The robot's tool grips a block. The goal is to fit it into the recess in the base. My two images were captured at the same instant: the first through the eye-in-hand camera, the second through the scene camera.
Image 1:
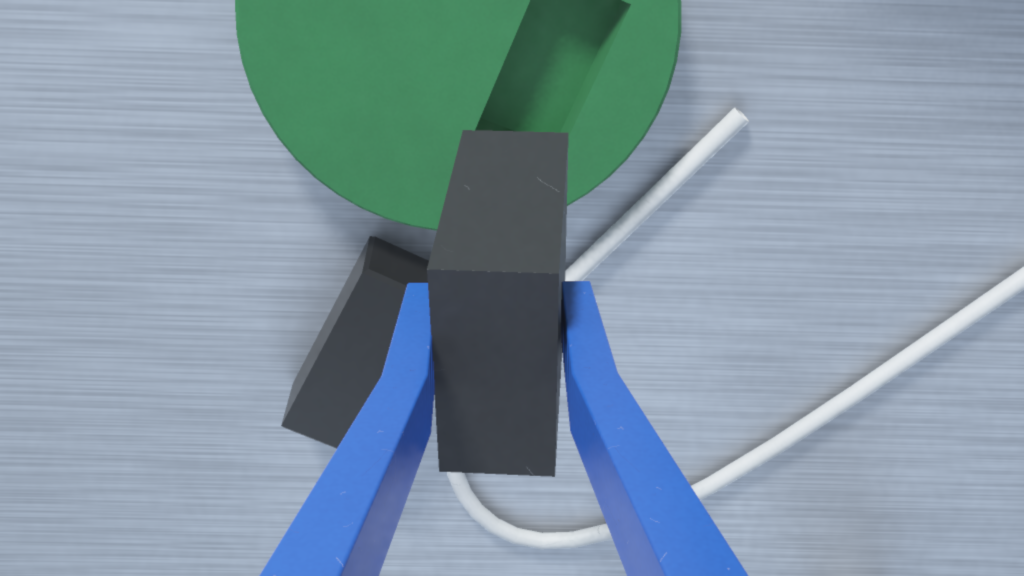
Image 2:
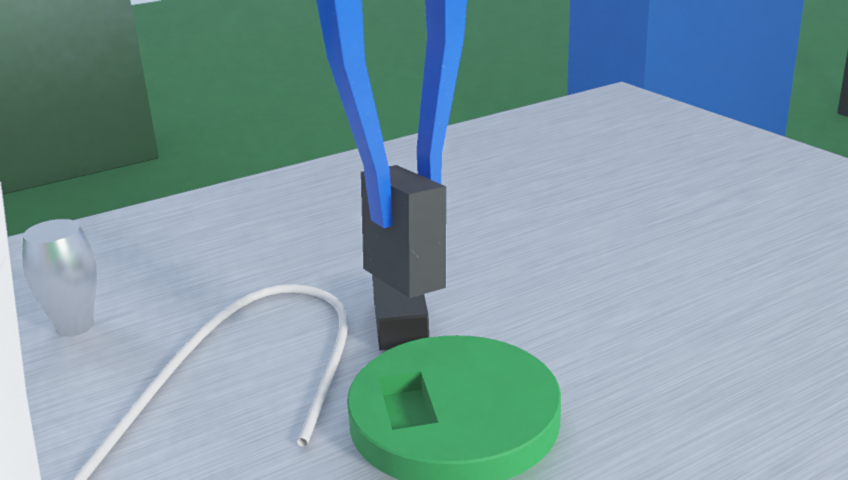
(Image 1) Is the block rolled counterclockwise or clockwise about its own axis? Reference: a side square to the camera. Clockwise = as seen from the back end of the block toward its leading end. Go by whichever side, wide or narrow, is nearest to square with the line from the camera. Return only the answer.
counterclockwise

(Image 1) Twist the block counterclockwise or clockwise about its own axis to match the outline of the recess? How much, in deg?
23 deg clockwise

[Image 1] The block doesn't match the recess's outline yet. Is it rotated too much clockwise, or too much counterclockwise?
It's rotated too much counterclockwise.

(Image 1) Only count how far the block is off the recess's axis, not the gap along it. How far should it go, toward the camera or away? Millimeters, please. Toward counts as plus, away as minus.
+11.3 mm

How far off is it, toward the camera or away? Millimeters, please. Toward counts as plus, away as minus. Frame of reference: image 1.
-11.3 mm

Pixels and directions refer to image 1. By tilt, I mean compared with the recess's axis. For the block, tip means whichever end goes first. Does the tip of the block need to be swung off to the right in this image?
No.

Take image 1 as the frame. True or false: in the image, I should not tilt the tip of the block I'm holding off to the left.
False

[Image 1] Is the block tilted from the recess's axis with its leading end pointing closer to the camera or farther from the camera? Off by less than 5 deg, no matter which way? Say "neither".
neither
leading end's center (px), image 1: (516, 226)
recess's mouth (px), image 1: (550, 69)
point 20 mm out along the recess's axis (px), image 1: (554, 99)
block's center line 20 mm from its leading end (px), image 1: (508, 281)
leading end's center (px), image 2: (403, 278)
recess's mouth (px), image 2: (407, 399)
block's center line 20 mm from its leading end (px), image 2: (403, 238)
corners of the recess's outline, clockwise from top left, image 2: (378, 377), (421, 371), (438, 422), (392, 429)
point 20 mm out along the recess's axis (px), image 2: (405, 364)
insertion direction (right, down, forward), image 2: [0.04, 0.89, 0.45]
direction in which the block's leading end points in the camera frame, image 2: [0.00, 0.93, 0.36]
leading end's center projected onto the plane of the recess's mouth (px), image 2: (409, 380)
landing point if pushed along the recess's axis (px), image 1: (511, 118)
